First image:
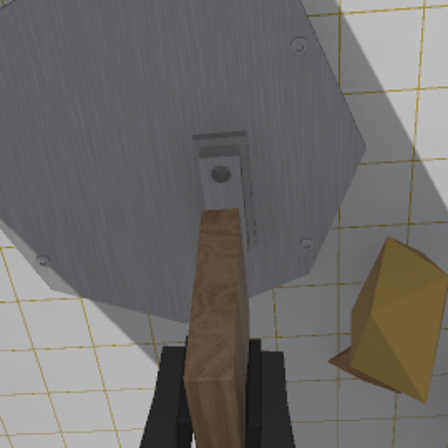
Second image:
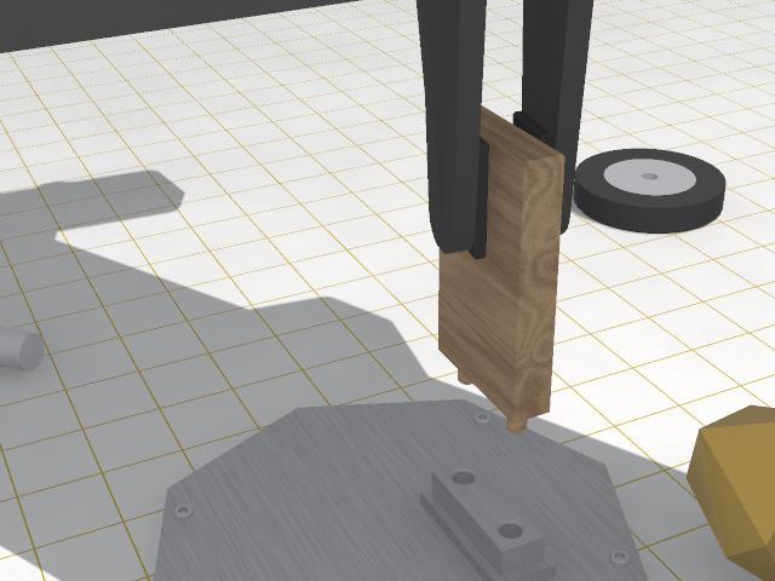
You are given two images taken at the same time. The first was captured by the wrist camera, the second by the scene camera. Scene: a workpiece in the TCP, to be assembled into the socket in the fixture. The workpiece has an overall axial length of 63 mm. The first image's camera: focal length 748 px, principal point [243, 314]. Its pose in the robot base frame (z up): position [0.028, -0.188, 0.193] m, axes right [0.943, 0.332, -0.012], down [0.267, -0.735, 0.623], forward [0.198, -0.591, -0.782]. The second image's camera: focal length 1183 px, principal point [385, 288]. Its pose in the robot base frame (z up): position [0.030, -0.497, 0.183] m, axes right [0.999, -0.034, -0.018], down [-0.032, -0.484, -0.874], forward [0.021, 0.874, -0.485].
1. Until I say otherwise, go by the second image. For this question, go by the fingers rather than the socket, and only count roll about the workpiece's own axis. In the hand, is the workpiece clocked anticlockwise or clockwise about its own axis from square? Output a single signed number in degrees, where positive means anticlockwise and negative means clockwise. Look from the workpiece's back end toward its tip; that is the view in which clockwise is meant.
8

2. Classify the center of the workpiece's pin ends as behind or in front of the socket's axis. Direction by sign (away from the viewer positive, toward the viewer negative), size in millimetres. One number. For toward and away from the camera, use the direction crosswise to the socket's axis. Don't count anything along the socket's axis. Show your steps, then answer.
The second image: tip at [490, 404], socket at [486, 502]
The first image: tip at [227, 250], socket at [224, 208]
Let g be the gap along the axis, d the offset away from the second image's camera, and s the offset to the right in the second image
s ≈ 0.4 mm
In the second image it looks 20.7 mm out along the axis: 0.78 g + 0.63 d = 20.7
In the first image it looks 10.3 mm out along the axis: 0.51 g - 0.79 d + 0.33 s = 10.3
Solving: g = 24.3 mm, d = 2.8 mm
Answer: 2.8

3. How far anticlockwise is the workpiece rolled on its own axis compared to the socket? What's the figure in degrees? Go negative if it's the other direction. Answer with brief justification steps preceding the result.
Across its tip, its midline runs from [482, 407] to [499, 401]
Matched to the socket, that would run from [482, 407] to [499, 401]
So it's rolled about 0°
Answer: 0
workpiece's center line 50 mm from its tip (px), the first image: [220, 392]
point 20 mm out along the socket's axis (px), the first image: [222, 249]
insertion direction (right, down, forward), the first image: [0.01, -0.62, 0.78]
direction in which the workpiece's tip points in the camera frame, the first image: [0.01, -0.62, 0.78]
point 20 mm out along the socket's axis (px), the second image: [488, 428]
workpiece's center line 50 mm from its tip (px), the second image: [497, 191]
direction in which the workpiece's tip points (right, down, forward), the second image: [0.02, 0.87, 0.48]
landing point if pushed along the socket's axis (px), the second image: [488, 494]
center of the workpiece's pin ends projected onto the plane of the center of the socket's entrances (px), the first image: [230, 201]
